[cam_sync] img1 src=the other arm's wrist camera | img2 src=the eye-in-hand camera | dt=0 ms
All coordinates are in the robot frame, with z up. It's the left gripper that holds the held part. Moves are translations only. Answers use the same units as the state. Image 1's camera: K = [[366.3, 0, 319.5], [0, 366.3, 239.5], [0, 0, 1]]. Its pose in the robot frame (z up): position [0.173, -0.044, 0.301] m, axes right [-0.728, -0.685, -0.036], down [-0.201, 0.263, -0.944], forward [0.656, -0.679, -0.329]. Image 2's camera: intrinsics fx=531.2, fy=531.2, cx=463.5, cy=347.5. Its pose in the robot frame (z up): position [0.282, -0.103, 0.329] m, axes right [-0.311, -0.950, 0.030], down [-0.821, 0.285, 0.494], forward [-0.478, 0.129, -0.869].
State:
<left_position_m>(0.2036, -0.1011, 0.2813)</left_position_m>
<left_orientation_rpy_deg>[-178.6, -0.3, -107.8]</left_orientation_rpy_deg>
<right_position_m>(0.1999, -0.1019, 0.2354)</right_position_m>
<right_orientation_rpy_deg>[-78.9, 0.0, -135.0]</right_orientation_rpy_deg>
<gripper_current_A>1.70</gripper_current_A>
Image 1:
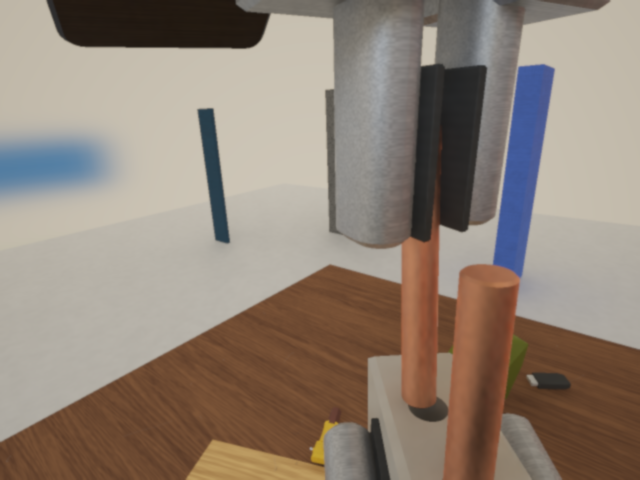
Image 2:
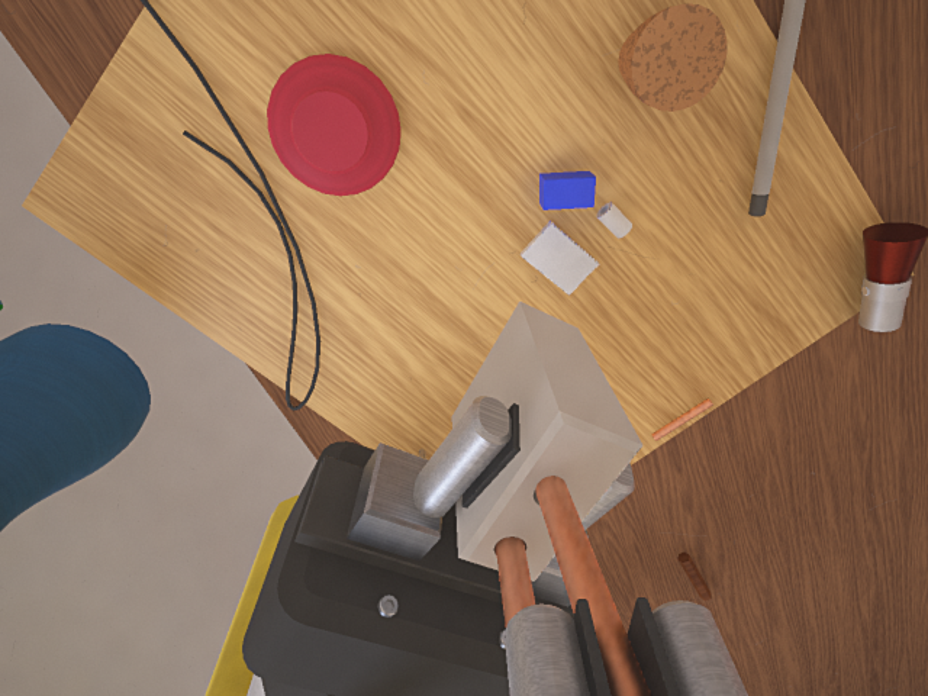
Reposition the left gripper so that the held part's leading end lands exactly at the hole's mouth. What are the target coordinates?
(0.2014, -0.1006, 0.2810)
